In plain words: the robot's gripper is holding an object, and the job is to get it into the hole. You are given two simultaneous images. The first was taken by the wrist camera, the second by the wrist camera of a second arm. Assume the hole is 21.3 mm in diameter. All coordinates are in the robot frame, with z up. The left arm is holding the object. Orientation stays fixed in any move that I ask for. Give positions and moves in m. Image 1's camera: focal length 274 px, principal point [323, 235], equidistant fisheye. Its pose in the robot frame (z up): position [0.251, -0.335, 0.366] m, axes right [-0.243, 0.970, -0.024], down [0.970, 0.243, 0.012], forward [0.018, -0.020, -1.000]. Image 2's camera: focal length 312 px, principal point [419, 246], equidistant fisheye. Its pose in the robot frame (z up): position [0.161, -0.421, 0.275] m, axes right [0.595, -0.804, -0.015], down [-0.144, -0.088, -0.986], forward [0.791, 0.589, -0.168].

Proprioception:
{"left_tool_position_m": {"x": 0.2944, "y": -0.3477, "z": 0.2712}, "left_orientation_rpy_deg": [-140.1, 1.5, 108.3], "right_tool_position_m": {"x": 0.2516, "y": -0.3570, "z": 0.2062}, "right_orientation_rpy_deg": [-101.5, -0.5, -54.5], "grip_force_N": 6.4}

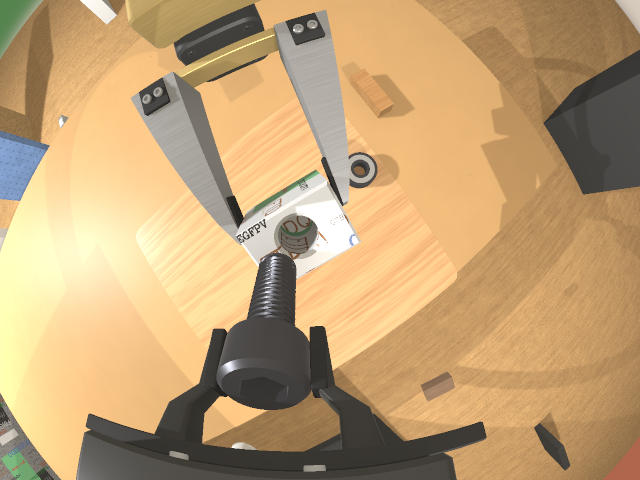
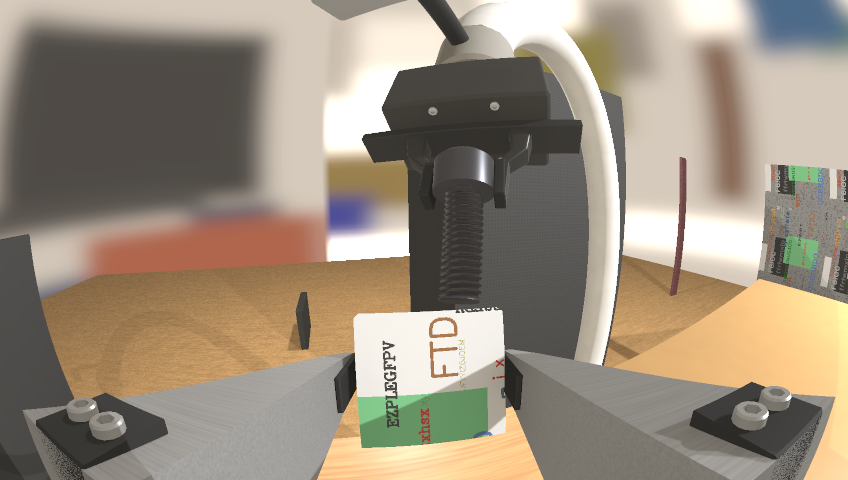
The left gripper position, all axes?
{"x": 0.2944, "y": -0.3477, "z": 0.2712}
